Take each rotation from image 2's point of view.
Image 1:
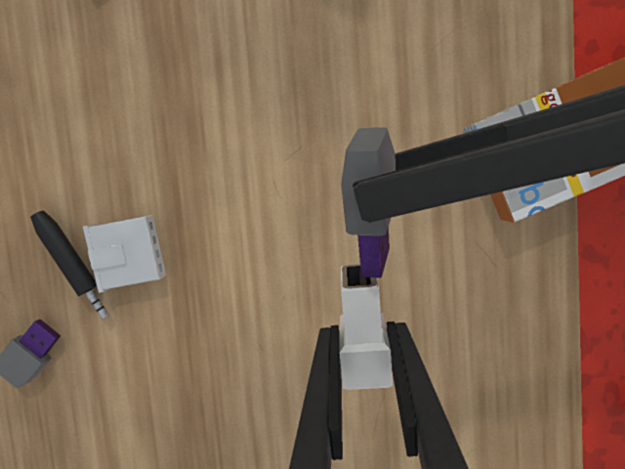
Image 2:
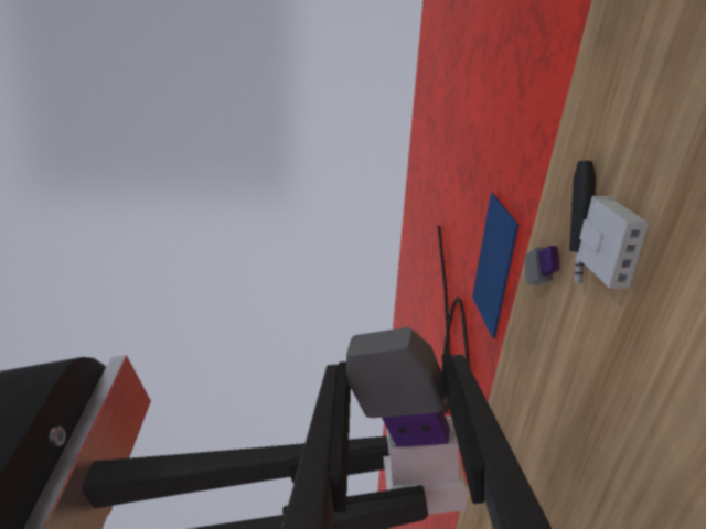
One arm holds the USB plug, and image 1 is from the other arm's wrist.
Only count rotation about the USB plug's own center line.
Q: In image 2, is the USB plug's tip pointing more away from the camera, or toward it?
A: Away
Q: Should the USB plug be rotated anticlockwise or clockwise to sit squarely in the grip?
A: Anticlockwise
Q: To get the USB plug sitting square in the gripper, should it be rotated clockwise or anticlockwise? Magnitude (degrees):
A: Anticlockwise, 12.6 degrees
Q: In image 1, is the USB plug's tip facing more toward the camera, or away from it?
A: Away
